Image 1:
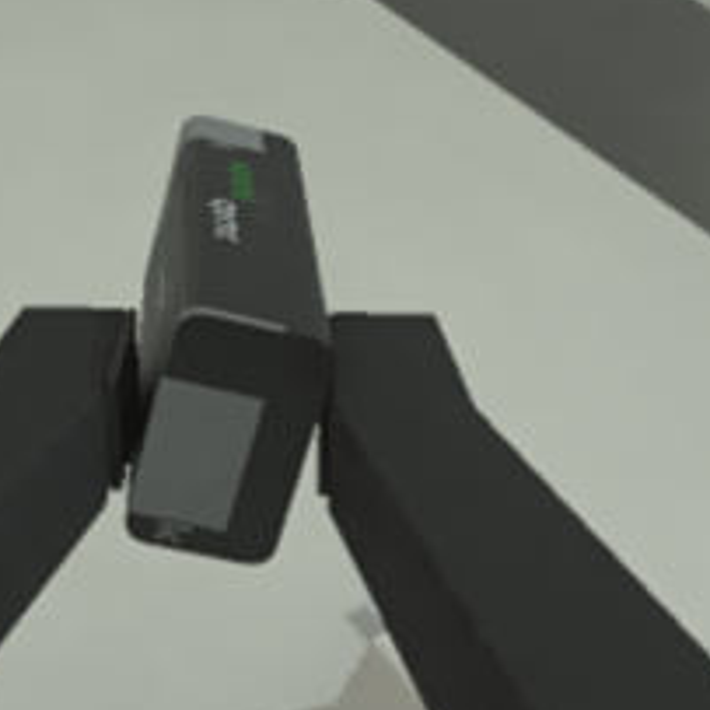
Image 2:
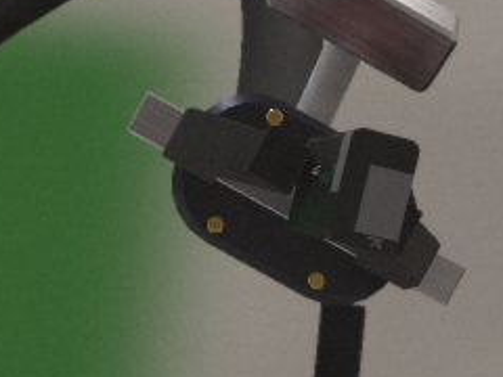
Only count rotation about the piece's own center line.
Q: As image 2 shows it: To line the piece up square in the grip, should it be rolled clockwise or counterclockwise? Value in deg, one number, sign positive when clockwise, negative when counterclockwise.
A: 15
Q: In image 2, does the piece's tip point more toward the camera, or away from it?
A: Toward
